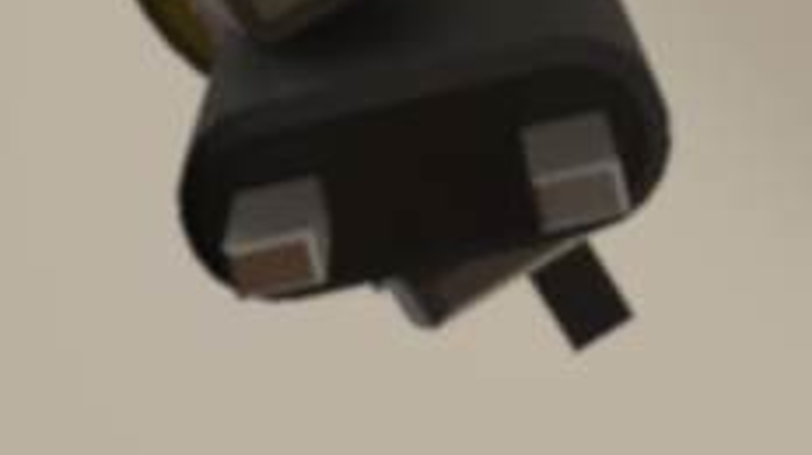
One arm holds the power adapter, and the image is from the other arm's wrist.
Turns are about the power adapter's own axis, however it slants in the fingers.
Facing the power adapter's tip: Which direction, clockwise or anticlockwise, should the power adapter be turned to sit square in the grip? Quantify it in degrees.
18.3° anticlockwise
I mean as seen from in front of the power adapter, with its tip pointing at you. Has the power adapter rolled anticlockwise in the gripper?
no
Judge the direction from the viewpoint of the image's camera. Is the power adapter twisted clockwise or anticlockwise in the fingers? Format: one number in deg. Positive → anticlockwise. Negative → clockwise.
-18.3
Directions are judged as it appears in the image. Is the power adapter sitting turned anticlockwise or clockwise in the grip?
clockwise
